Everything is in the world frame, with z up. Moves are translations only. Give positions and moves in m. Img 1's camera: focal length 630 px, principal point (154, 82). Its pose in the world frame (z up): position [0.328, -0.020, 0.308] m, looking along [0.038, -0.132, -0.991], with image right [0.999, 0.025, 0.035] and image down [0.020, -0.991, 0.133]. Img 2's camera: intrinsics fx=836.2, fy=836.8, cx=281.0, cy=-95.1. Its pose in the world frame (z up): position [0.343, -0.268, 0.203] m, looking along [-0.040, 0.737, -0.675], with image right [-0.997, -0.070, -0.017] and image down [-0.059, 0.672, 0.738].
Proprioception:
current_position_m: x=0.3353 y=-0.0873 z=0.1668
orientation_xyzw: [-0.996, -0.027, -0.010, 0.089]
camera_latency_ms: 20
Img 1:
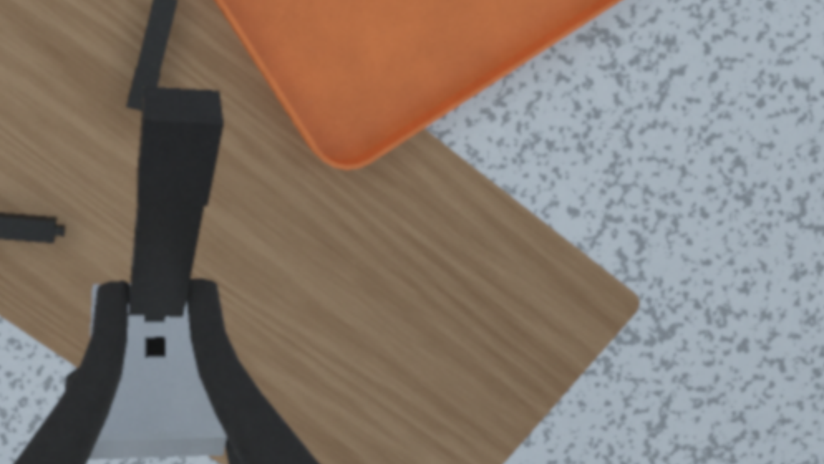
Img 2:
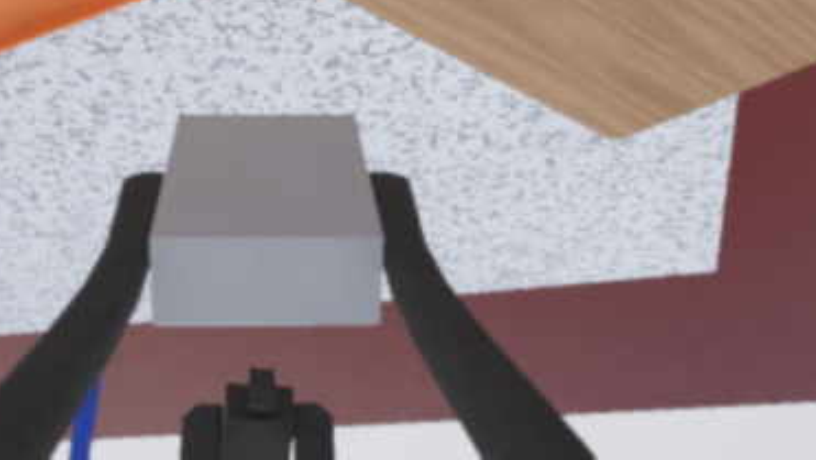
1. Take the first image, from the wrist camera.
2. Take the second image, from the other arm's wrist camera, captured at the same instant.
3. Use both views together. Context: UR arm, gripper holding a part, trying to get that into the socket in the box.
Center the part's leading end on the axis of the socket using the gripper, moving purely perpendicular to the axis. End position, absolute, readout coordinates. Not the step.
x=0.3352 y=-0.0857 z=0.1646
